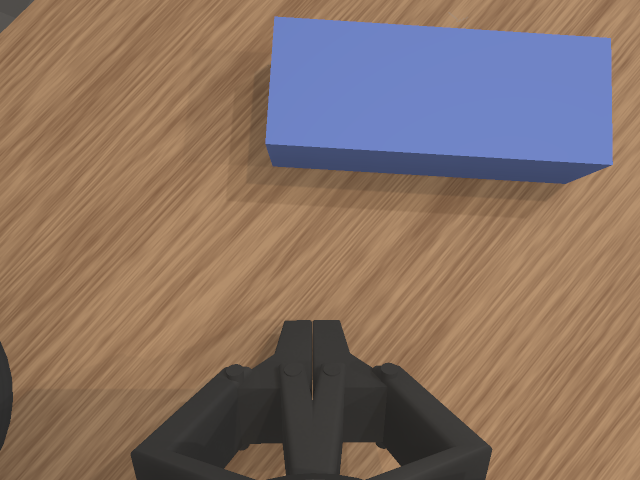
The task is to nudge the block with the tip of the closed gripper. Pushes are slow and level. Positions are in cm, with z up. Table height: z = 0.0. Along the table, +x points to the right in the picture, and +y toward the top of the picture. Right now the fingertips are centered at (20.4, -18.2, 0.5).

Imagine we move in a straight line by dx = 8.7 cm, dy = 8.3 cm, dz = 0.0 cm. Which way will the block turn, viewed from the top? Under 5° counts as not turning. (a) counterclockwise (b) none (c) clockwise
a

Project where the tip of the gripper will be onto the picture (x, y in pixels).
(559, 104)
